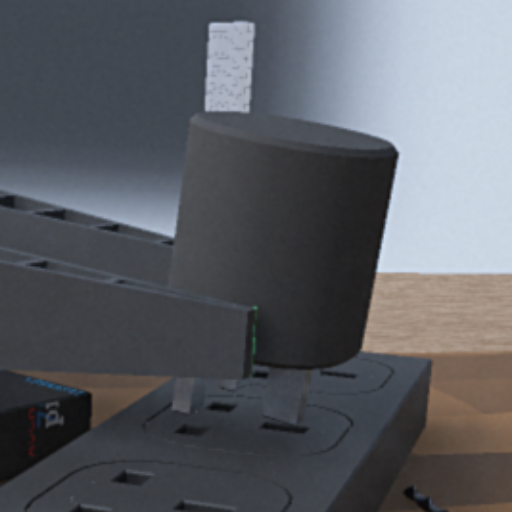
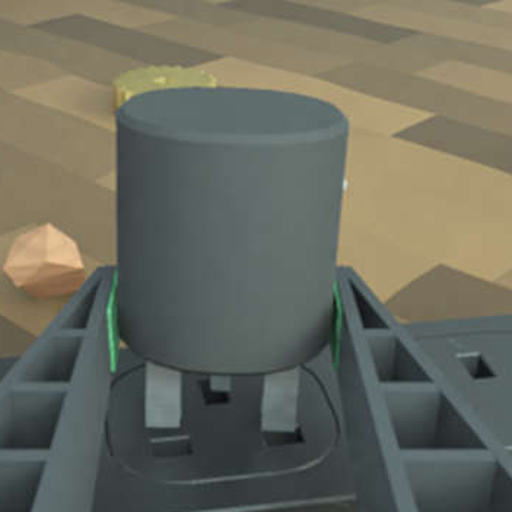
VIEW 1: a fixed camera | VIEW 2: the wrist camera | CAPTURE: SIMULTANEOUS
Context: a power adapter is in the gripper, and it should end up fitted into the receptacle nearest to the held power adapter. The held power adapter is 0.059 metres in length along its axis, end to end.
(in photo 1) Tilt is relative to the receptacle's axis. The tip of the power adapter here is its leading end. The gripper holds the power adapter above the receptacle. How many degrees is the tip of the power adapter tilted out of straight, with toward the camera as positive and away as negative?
-4°
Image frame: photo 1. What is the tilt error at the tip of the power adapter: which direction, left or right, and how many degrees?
Left, 5°
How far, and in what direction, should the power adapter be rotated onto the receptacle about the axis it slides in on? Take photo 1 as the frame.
10 degrees counterclockwise
